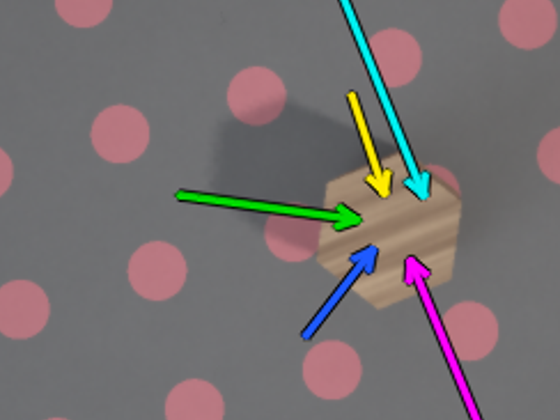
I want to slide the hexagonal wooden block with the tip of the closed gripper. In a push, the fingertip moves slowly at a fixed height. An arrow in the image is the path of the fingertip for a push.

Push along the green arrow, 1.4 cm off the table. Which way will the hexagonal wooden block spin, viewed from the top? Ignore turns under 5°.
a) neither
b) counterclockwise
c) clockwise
a
